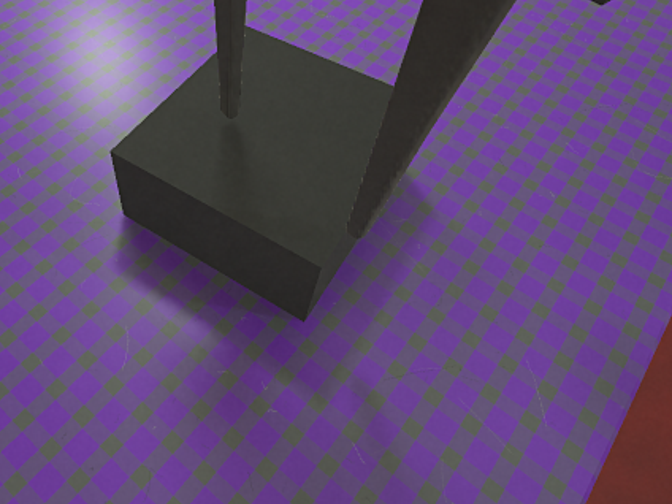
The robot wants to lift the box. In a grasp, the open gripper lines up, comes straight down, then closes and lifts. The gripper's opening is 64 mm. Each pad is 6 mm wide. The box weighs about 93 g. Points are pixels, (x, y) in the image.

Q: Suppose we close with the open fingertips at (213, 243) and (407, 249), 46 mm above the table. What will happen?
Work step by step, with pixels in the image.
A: Way in: clear.
Between the pads: nothing. They close 4 mm short of it.
Answer: The fingers miss it, and close on air.
